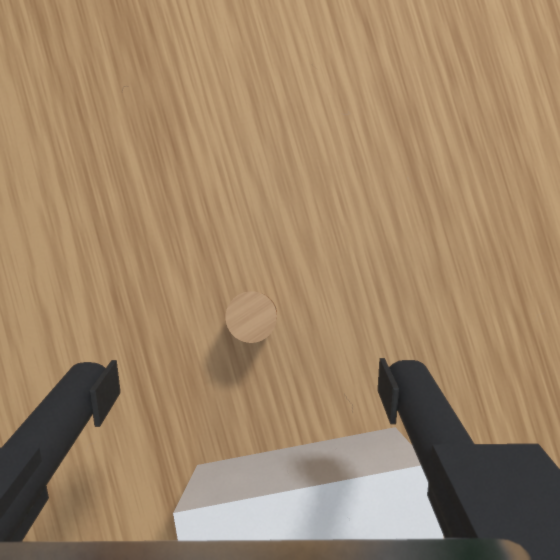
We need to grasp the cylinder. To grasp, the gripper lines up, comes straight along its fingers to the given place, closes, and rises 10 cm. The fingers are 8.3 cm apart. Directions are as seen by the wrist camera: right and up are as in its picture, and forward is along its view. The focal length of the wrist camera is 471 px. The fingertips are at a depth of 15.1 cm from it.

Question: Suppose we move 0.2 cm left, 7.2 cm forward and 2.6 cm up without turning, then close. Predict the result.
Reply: It's held firmly, and lifts cleanly.

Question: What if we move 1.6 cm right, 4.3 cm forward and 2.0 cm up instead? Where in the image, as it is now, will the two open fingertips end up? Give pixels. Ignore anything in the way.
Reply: (194, 307) and (396, 305)

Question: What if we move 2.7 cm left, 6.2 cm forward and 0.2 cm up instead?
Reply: (106, 343) and (290, 342)

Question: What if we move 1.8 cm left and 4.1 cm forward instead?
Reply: (108, 355) and (311, 354)
